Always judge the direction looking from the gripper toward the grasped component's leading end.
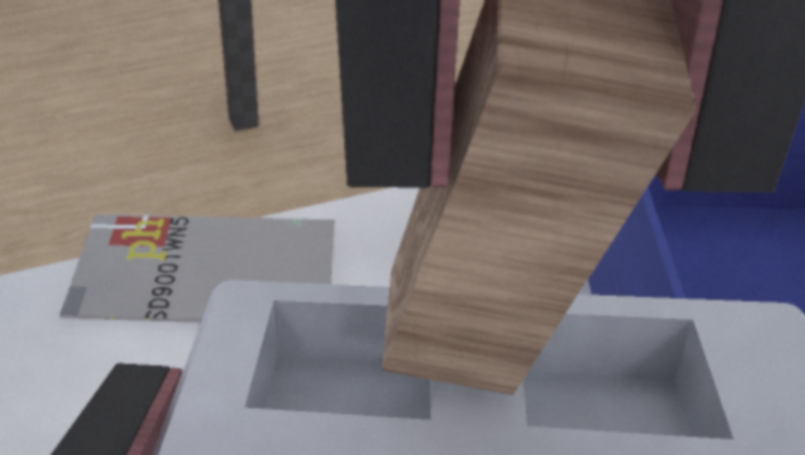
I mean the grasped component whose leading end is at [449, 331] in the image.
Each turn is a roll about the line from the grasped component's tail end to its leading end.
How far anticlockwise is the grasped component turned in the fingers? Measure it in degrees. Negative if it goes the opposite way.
-1.6

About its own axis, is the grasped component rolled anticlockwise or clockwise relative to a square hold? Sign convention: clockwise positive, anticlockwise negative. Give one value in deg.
+1.6
